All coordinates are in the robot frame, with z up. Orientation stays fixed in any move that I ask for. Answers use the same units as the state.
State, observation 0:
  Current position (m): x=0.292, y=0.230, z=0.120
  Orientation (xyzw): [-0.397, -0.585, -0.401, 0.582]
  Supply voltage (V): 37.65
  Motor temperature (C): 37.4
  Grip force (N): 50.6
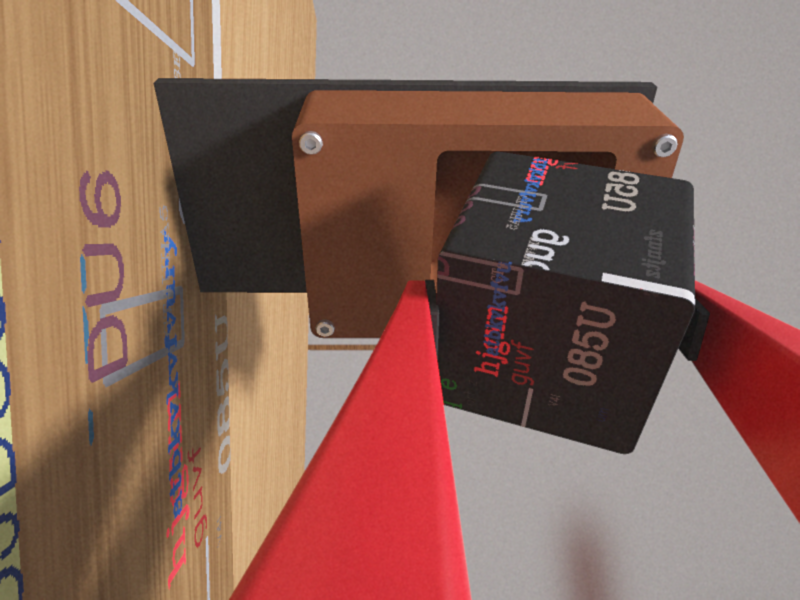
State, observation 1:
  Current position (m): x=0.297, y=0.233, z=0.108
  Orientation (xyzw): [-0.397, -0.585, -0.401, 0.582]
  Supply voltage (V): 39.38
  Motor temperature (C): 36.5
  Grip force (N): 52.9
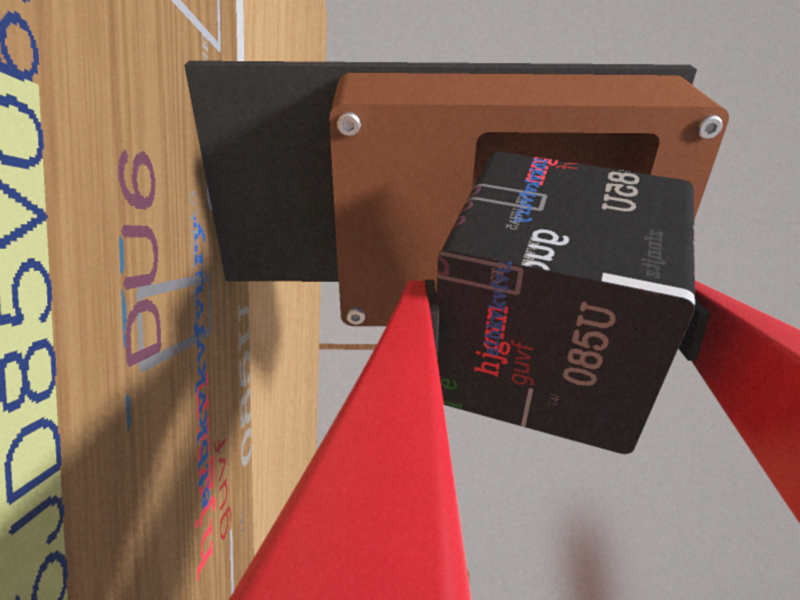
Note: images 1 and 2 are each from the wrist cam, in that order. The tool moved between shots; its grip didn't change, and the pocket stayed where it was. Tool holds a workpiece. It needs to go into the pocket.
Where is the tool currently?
x=0.297, y=0.233, z=0.108
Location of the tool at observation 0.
x=0.292, y=0.230, z=0.120
